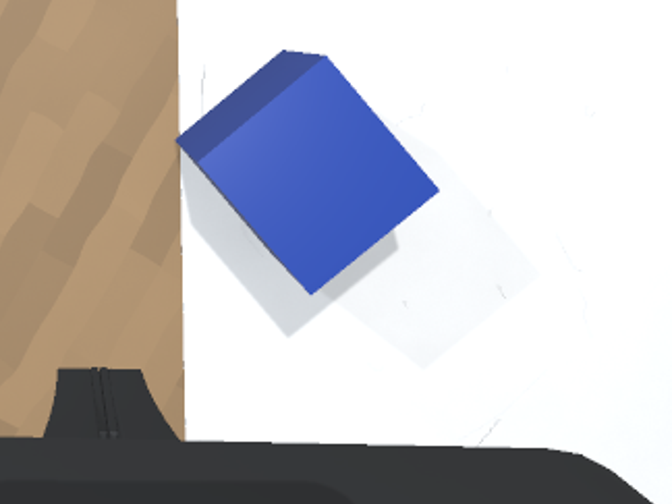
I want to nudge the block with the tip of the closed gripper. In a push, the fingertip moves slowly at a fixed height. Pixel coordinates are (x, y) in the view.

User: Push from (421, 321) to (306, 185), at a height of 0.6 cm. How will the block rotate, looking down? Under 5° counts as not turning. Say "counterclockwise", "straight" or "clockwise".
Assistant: straight
